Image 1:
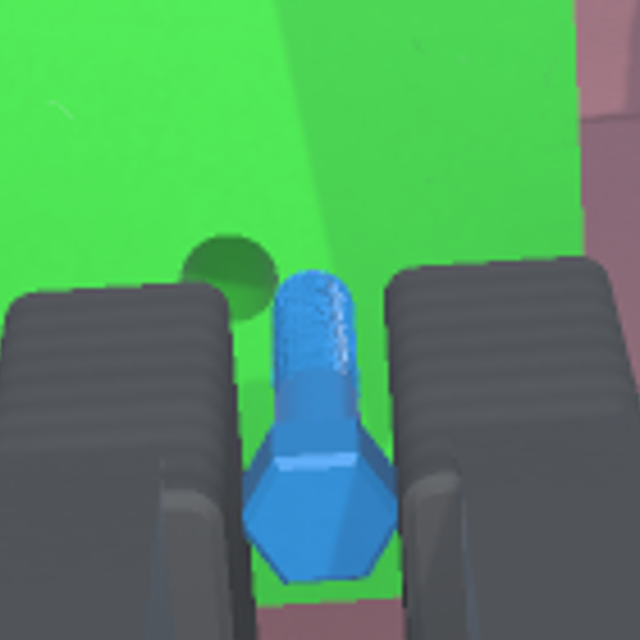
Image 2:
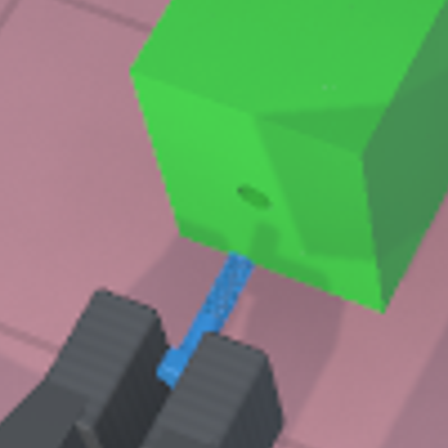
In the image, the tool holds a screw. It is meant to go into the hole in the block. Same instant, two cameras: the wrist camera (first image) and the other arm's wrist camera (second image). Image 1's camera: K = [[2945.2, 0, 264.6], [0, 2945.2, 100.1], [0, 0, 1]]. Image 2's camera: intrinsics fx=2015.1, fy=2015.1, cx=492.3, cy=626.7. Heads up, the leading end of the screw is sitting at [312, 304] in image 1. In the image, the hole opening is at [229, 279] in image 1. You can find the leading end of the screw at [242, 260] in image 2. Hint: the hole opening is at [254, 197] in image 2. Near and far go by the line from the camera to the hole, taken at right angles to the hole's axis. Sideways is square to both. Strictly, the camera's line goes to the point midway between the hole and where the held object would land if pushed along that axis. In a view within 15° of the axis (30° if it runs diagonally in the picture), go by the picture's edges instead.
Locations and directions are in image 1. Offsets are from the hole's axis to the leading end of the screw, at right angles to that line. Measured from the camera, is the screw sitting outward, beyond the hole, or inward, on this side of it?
Inward

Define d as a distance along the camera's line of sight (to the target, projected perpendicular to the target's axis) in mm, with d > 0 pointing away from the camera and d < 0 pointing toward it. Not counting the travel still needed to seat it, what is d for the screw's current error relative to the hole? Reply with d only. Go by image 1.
-4.1

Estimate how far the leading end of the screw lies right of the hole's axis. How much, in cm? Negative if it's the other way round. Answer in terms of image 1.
0.42

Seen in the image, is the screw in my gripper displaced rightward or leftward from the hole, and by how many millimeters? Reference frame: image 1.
Rightward, 4.2 mm

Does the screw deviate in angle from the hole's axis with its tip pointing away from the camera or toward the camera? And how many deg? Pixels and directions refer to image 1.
2 degrees toward
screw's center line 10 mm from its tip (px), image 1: [316, 406]
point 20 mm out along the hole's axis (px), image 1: [223, 460]
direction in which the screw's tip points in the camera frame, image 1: [0.00, -0.40, 0.92]
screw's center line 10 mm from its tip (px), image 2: [209, 321]
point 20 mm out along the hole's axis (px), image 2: [190, 311]
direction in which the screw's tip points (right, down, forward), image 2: [0.40, -0.87, 0.28]
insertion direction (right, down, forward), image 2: [0.41, -0.86, 0.32]
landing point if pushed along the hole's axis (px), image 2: [279, 193]
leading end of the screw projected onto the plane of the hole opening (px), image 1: [309, 208]

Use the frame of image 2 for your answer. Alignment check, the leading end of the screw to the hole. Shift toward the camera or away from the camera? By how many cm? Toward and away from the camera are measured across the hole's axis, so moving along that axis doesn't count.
0.52 cm away

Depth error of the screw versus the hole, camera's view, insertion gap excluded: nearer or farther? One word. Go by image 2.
nearer
